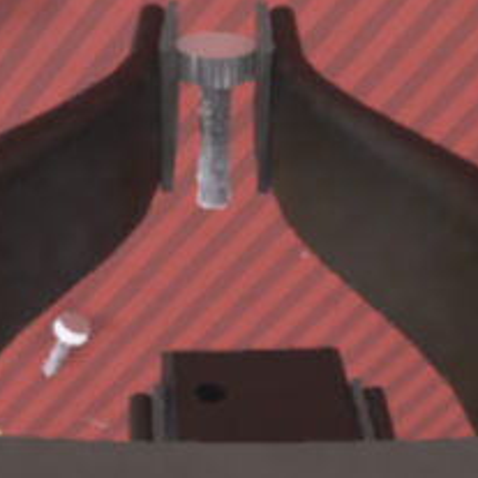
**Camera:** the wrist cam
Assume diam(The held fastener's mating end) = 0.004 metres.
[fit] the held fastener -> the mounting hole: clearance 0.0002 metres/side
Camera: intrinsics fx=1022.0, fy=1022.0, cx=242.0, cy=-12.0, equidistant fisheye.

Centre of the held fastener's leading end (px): [213, 201]
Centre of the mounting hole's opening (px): [210, 392]
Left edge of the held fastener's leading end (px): [197, 200]
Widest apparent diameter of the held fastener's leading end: 32 px
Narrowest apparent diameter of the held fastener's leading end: 15 px
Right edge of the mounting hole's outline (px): [226, 393]
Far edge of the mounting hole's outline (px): [210, 382]
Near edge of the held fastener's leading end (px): [213, 208]
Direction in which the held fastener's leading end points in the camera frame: [-0.02, 0.96, 0.27]
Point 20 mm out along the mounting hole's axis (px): [215, 272]
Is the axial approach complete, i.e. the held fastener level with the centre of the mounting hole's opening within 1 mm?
No
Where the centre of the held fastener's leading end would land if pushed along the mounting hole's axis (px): [207, 381]
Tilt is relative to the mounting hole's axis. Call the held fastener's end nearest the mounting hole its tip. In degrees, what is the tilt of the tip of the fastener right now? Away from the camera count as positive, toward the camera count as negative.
-2°
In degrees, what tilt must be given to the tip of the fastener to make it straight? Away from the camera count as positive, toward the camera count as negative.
+2°
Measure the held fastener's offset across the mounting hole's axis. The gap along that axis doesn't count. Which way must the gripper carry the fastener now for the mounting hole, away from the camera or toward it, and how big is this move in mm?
Toward the camera, 2 mm.
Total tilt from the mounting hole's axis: 3 degrees
